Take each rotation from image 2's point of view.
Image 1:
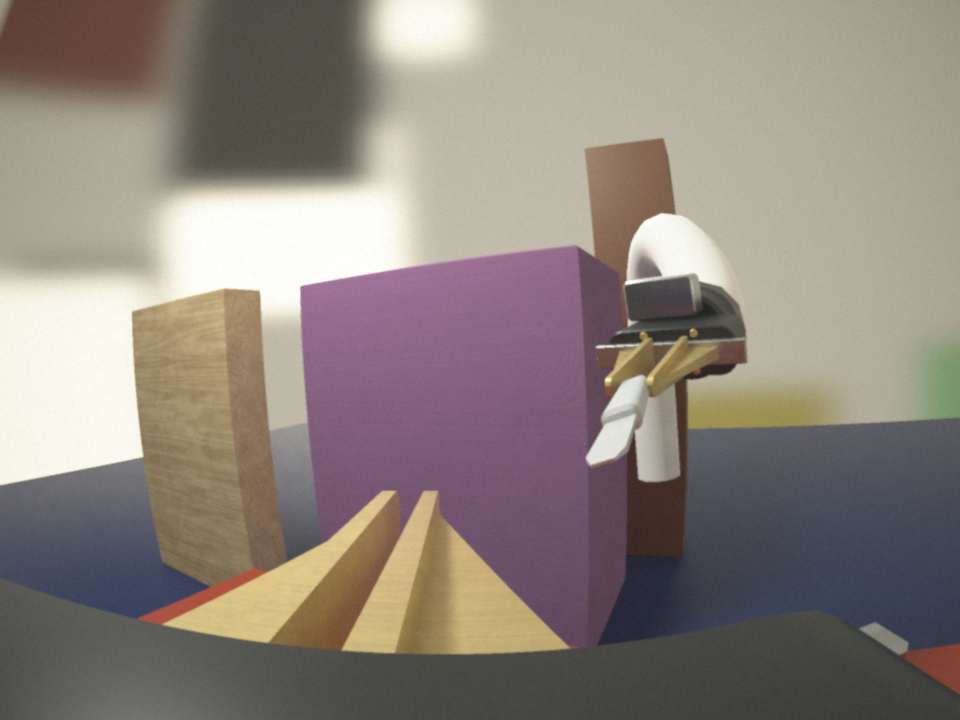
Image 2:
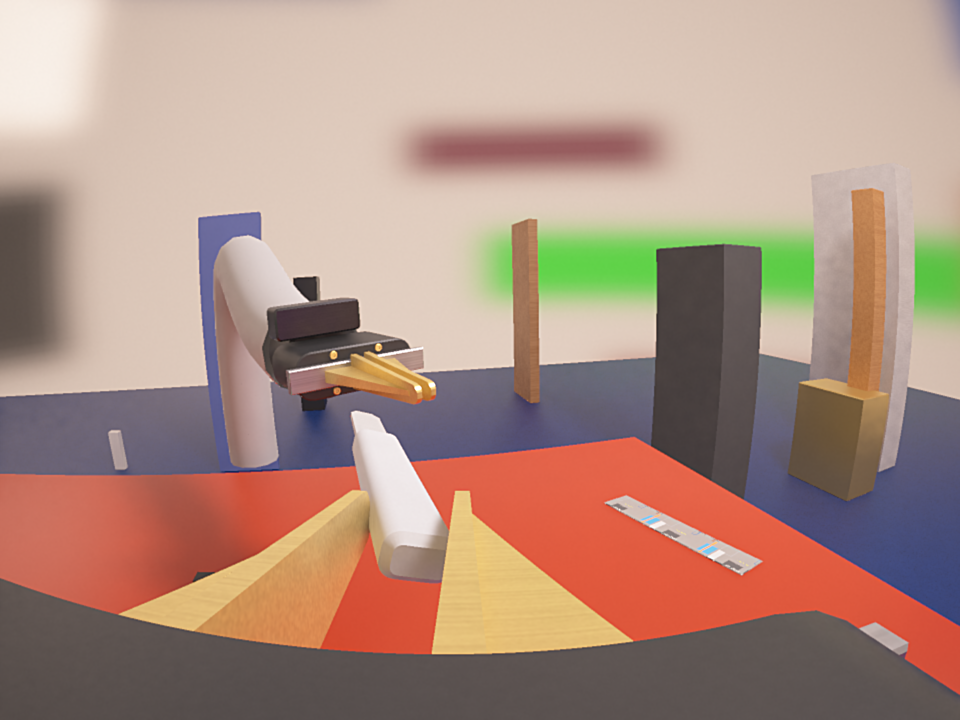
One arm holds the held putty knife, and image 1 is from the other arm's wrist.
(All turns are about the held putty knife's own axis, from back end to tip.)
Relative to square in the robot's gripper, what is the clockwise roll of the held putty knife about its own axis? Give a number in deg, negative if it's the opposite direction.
16

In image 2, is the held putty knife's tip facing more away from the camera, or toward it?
away

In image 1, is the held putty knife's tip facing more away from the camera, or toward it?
toward
